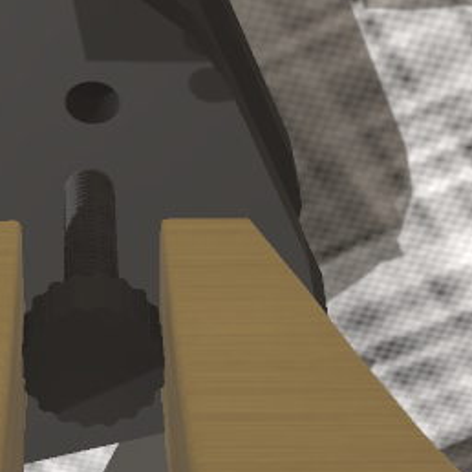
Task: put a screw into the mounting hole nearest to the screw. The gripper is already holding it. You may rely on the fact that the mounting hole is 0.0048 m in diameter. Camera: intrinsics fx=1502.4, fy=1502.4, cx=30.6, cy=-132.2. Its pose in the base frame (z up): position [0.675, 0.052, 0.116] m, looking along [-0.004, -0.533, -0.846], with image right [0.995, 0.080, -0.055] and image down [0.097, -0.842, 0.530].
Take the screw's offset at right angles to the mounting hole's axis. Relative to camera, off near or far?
Near

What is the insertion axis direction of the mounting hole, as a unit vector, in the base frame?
[0.00, 0.00, -1.00]

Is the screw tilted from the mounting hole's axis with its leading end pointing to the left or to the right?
Left

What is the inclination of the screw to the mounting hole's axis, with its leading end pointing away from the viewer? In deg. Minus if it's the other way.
12

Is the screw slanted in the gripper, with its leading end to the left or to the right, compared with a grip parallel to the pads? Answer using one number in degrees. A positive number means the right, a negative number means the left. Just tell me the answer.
0

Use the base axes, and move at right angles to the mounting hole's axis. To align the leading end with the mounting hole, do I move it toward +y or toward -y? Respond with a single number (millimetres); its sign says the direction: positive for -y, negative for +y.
2.9

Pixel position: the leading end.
(89, 189)

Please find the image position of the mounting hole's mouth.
(92, 102)

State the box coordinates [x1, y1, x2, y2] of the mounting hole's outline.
[64, 81, 120, 123]

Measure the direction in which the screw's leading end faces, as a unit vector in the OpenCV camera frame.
[0.03, -0.35, 0.94]

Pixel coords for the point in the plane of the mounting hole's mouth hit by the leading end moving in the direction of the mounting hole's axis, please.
(93, 76)

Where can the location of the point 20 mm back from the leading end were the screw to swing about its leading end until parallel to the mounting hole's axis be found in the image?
(83, 402)

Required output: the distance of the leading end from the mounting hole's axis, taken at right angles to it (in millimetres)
2.9 mm
